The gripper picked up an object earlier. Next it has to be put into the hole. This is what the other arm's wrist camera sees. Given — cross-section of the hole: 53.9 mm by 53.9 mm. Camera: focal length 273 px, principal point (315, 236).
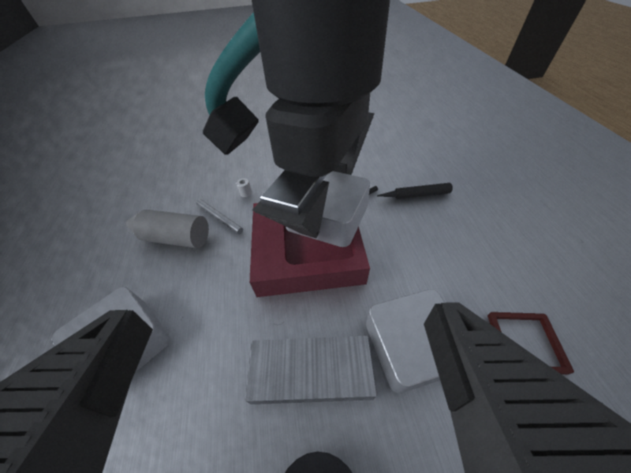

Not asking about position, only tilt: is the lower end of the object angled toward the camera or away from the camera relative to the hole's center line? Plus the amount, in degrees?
toward, 4°
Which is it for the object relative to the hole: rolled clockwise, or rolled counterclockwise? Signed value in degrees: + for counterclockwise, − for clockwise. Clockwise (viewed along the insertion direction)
-30
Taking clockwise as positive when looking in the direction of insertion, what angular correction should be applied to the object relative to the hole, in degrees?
-30°
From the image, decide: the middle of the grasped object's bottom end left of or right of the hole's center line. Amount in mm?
right, 8.6 mm
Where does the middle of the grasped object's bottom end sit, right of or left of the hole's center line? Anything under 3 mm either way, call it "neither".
right
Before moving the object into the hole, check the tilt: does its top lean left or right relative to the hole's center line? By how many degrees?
left, 1°
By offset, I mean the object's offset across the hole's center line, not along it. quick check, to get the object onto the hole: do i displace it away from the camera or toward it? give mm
toward the camera, 3.4 mm
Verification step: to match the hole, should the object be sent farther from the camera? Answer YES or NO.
NO
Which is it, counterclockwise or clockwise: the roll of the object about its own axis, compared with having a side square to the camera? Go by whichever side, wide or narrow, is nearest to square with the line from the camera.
clockwise
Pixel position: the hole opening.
(317, 233)
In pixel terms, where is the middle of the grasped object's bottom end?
(327, 216)
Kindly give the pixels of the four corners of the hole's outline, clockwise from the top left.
(282, 213), (344, 206), (357, 257), (285, 265)
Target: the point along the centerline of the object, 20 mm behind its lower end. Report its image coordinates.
(327, 196)
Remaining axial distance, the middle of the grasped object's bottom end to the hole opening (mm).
16.4 mm
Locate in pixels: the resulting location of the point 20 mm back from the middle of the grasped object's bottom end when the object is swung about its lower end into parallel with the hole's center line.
(327, 197)
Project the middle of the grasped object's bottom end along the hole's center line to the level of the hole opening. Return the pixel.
(327, 230)
